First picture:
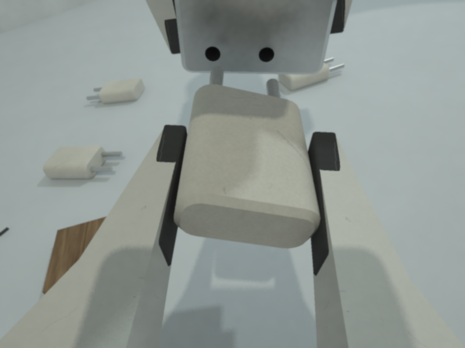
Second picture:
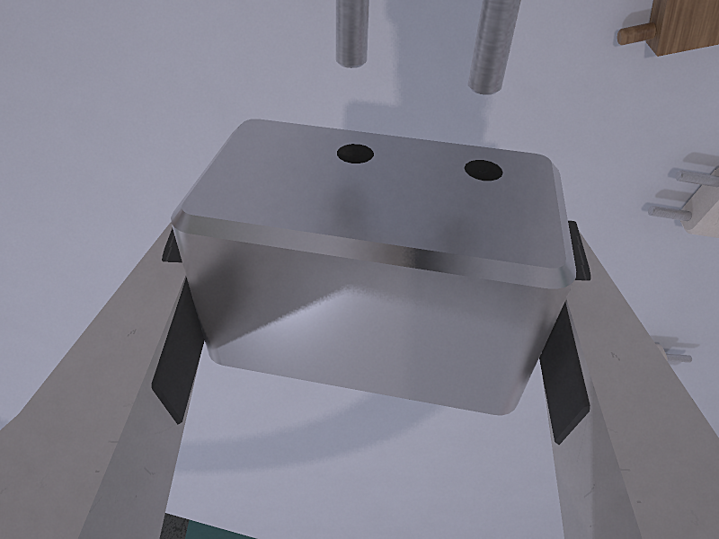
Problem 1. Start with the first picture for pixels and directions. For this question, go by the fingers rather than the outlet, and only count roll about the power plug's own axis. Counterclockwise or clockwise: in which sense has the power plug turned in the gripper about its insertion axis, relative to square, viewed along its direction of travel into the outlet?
Clockwise
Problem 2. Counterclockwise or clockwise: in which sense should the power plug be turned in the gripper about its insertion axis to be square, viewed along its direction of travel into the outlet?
Counterclockwise
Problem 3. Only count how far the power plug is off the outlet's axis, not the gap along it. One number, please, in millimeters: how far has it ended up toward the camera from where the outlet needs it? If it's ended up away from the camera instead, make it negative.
-2.4 mm
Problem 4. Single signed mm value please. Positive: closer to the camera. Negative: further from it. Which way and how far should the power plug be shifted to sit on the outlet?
2.4
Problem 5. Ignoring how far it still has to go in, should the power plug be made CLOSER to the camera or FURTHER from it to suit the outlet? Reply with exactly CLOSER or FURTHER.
CLOSER
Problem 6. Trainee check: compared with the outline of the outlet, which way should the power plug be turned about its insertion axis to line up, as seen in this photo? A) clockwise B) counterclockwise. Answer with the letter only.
B
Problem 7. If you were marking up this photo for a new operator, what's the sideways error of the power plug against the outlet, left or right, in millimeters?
Right, 2.0 mm
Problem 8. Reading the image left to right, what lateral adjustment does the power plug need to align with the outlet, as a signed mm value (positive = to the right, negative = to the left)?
-2.0 mm
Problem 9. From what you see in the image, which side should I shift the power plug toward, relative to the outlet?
The left
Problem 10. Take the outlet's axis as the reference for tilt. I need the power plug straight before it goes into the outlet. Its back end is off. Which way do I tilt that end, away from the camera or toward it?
Toward the camera.
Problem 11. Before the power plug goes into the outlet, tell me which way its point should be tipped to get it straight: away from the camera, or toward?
Away
